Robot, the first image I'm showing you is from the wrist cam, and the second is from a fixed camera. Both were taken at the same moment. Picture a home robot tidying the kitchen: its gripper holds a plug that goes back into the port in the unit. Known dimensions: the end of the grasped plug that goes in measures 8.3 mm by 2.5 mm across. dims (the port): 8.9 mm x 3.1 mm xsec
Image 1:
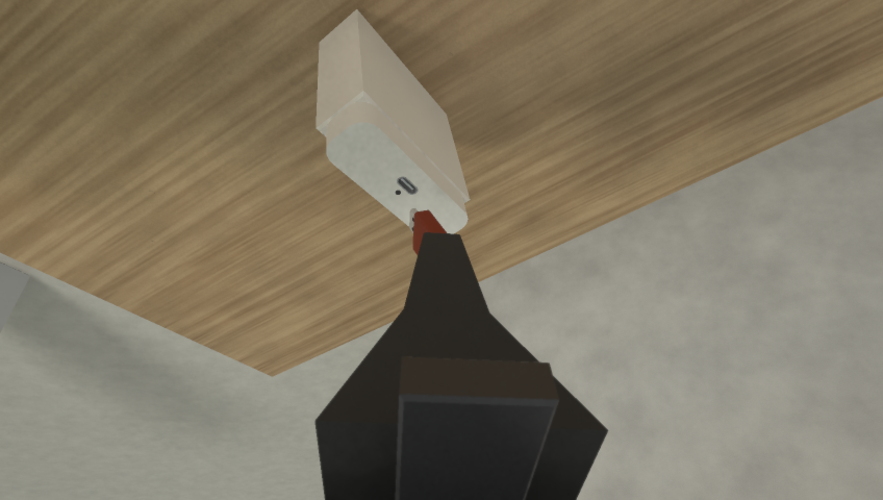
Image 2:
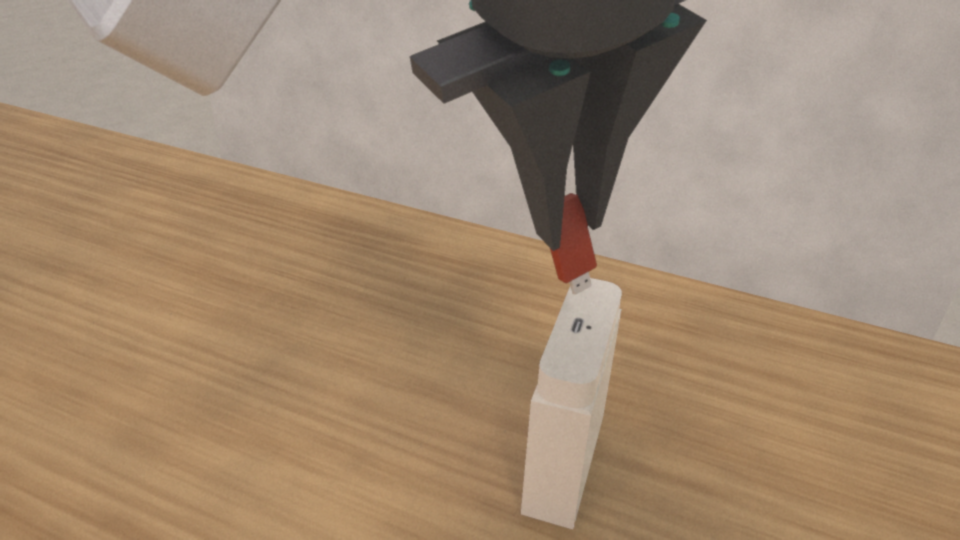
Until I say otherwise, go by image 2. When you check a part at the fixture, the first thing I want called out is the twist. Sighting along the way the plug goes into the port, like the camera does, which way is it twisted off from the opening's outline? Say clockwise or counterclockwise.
clockwise

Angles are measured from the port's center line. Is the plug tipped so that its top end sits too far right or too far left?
left

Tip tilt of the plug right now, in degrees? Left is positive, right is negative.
-19°

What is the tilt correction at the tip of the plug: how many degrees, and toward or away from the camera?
3° away from the camera
